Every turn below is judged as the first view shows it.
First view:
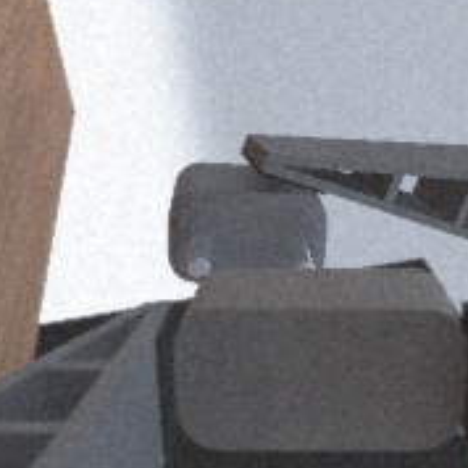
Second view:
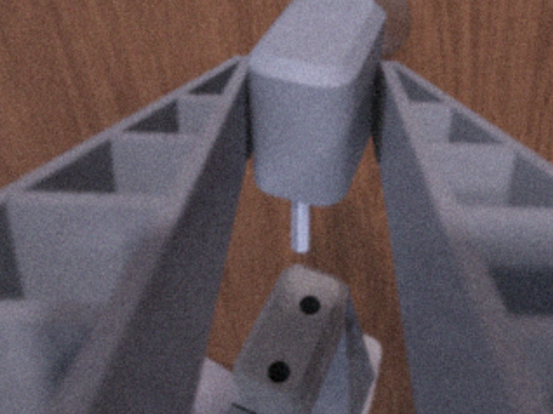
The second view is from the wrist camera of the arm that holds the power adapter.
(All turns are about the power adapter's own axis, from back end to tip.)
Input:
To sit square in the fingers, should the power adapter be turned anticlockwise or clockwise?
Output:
Clockwise
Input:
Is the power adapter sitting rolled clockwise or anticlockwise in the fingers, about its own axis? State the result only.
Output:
Anticlockwise
